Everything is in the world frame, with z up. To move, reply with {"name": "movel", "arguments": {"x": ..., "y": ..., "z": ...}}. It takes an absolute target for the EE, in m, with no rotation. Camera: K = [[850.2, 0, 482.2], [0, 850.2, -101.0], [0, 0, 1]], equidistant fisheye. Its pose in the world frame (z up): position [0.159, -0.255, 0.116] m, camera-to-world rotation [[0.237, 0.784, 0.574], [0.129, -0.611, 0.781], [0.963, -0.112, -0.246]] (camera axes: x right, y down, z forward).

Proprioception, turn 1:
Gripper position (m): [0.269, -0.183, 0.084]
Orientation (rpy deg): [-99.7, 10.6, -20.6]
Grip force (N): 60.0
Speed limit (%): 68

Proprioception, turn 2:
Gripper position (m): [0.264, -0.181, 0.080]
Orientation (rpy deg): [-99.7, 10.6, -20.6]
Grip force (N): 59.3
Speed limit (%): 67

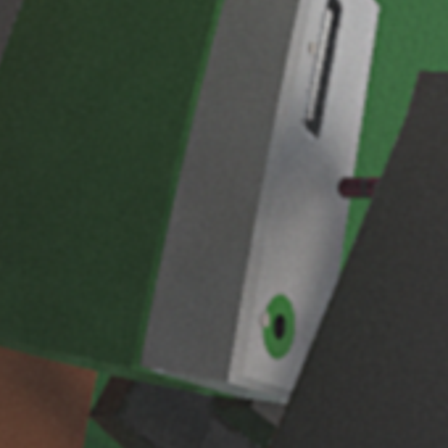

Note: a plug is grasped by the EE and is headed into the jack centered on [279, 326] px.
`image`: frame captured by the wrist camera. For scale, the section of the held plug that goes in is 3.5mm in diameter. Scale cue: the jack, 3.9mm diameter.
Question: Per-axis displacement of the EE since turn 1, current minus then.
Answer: [-0.005, 0.002, -0.004]
